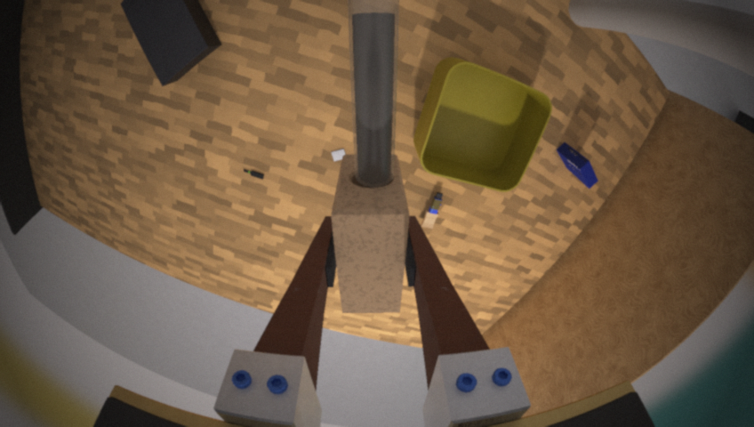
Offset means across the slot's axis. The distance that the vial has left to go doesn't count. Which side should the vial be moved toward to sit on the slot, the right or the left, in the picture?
left

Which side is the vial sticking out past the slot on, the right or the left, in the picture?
right

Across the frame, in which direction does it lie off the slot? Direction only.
right

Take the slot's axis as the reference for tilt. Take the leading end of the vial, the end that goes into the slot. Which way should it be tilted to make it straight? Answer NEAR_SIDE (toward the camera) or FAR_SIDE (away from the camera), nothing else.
NEAR_SIDE

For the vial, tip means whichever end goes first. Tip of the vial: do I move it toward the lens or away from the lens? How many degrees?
Toward the lens, 9°

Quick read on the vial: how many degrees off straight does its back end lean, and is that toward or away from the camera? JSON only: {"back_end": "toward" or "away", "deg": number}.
{"back_end": "toward", "deg": 9}

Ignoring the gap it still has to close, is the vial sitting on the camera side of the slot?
Yes

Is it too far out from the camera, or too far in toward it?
Too far in toward the camera, 3 mm.
